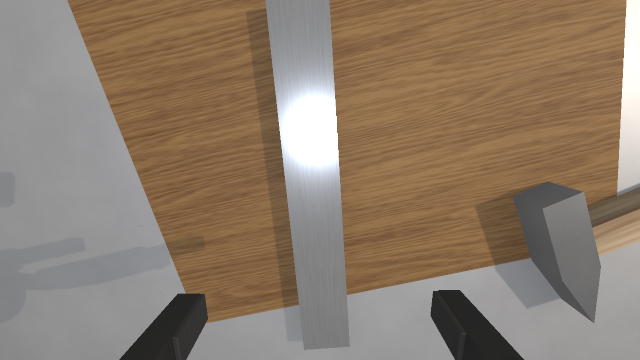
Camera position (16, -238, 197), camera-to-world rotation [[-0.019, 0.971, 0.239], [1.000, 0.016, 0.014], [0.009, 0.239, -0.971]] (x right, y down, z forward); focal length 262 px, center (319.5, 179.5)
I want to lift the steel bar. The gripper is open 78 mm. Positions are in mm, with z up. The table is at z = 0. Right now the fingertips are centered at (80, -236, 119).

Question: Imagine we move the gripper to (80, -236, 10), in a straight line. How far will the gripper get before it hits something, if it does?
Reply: All the way

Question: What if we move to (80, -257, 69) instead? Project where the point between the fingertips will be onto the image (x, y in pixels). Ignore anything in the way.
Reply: (279, 238)

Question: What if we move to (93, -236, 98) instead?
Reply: (318, 297)

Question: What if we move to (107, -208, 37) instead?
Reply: (359, 255)

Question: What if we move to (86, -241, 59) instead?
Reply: (308, 241)

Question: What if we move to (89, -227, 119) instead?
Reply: (344, 326)

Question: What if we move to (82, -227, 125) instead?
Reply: (346, 324)

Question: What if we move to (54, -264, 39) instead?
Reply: (274, 177)

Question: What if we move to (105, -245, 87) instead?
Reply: (299, 304)
